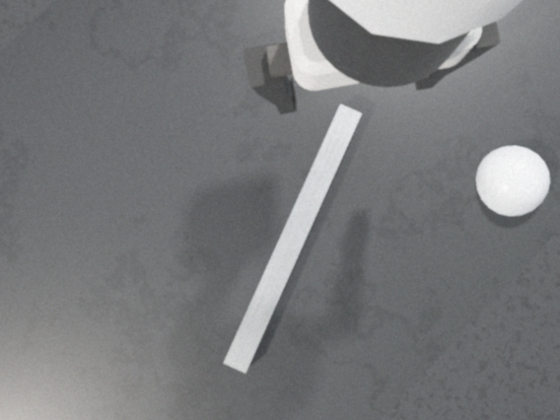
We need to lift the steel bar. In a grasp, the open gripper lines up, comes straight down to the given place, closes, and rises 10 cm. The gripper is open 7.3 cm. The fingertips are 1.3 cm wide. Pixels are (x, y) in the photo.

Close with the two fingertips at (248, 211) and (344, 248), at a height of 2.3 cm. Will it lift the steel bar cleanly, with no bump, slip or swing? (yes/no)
no
